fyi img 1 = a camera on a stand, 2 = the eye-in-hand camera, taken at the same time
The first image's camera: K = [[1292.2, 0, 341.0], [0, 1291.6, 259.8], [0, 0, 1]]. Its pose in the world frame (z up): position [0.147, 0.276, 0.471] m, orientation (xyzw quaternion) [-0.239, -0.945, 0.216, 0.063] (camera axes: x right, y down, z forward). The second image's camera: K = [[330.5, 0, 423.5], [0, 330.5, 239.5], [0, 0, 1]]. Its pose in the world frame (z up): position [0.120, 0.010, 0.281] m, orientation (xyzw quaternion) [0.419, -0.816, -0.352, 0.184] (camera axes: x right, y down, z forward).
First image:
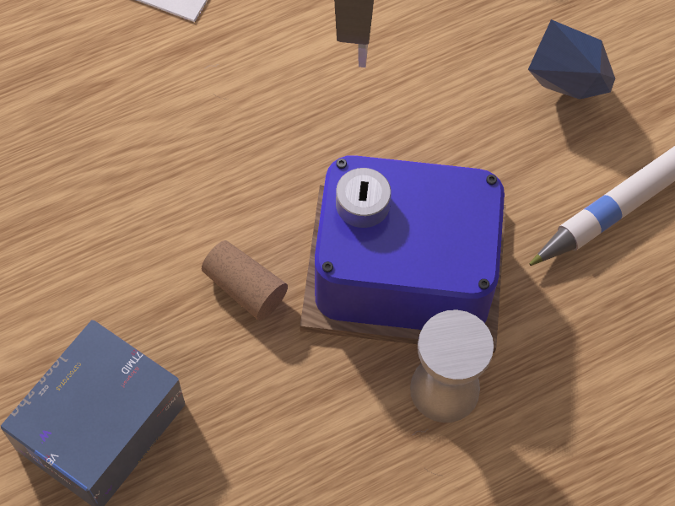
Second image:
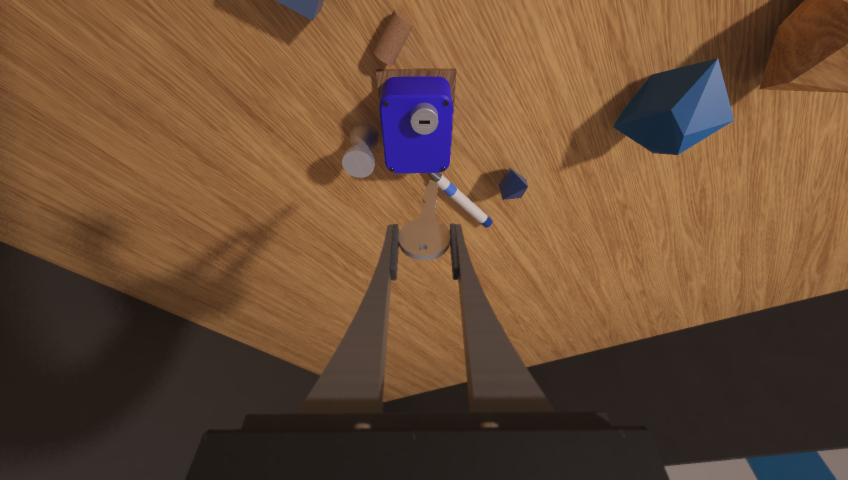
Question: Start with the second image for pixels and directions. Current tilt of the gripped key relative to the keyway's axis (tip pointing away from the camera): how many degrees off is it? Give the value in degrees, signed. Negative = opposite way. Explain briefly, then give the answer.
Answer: If it were straight, the gripped key would be seen about 37° from end-on
It's seen about 36° from end-on
Its back end leans 37 - 36 = 1° toward the camera, so its tip points away from the camera
Final answer: +1
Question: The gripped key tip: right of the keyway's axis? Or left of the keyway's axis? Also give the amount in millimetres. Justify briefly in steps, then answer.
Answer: Tip at [431, 181], keyway at [424, 122]
Gap along the axis ≈ 76.7 mm
Pushed straight in, it lands at [429, 118]
Its miss has a component of 4.9 px right
Scale that way ≈ 1.36 px/mm
Offset = 4.9 / 1.36 = 3.6 mm
Final answer: Right, 3.6 mm
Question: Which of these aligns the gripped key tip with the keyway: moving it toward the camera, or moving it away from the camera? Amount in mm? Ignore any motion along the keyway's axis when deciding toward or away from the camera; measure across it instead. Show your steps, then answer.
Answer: The second image: tip at [431, 181], keyway at [424, 122]
The first image: tip at [362, 64], keyway at [363, 191]
Let g be the gap along the axis, d the offset away from the second image's camera, and s the offset to the right in the second image
s ≈ 3.6 mm
In the second image it looks 32.3 mm out along the axis: 0.46 g + 0.89 d - 0.01 s = 32.3
In the first image it looks -2.9 mm across the axis (right is positive): 1.0 d + 0.03 s = -2.9
Solving: g = 76.1 mm, d = -3.0 mm
Final answer: Away, 3.0 mm
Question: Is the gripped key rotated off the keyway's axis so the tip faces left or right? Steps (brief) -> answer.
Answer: Tip at [431, 181]
50 mm back along its center line: [423, 245]
If it were straight, that would be at [433, 246]
The difference has a component of 10.1 px left
At about 2.13 px/mm, that's 10.1 / 2.13 = 4.7 mm
Its back end leans asin(4.7 / 50) = 5° that way, so its tip points right
Final answer: Right
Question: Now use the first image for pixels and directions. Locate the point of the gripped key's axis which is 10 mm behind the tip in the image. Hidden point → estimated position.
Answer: [362, 48]
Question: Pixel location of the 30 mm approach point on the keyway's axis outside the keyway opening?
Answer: [366, 149]
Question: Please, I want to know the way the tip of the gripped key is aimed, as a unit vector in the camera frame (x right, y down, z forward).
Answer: [0.00, 0.35, 0.94]
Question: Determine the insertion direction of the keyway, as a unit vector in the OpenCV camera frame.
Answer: [-0.01, 0.44, 0.90]
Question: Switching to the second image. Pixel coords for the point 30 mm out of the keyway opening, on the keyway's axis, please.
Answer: [424, 143]
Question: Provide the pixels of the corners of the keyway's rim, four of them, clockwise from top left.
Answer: [418, 120], [430, 120], [430, 124], [418, 124]
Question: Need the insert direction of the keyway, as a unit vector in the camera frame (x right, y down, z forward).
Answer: [-0.01, -0.73, 0.68]
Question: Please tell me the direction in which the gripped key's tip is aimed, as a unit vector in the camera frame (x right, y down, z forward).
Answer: [0.09, -0.72, 0.69]
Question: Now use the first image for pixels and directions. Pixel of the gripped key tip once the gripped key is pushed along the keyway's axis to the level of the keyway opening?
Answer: [356, 182]
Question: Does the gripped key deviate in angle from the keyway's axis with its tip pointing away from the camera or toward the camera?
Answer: Away
